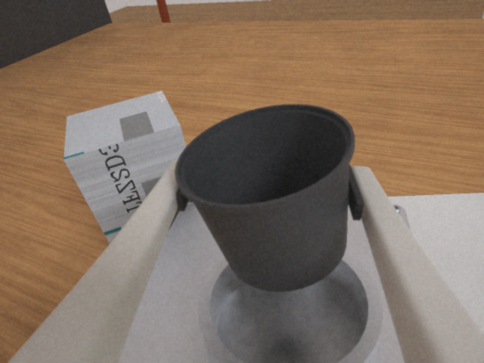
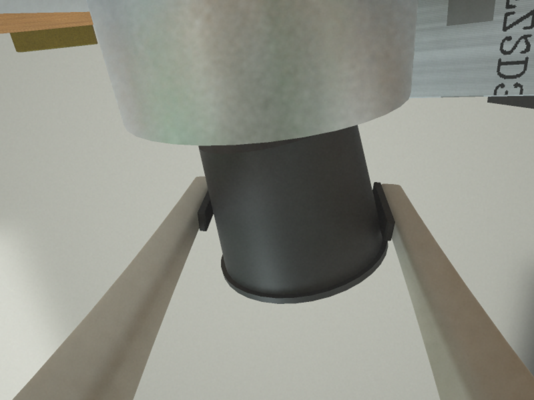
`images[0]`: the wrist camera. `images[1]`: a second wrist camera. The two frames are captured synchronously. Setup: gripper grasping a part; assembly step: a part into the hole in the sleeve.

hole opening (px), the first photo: [286, 296]
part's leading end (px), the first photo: [284, 240]
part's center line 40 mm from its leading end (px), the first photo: [262, 153]
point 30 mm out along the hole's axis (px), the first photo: [282, 234]
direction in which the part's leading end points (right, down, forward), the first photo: [0.25, 0.78, 0.58]
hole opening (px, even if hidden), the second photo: [264, 97]
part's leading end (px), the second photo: [274, 125]
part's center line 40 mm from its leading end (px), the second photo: [300, 239]
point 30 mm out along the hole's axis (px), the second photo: [276, 206]
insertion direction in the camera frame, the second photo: [-0.11, -0.88, -0.47]
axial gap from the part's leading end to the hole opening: 11.9 mm
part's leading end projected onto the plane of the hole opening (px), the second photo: [270, 83]
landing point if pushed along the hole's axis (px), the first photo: [285, 261]

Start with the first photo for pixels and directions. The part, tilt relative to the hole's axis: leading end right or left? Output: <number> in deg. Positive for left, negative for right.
-7

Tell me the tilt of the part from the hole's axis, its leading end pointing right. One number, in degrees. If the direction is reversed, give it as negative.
7

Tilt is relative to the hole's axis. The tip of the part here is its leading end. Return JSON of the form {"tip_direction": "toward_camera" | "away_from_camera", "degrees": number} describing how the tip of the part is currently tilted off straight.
{"tip_direction": "away_from_camera", "degrees": 3}

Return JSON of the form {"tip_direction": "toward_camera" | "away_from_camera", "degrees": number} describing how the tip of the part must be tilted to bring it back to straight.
{"tip_direction": "toward_camera", "degrees": 3}

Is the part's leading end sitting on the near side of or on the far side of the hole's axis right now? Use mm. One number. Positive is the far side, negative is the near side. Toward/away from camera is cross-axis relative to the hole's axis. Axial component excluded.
16.6

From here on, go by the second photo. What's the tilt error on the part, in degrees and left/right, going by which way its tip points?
7° left

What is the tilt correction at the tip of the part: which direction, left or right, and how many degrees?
Right, 7°
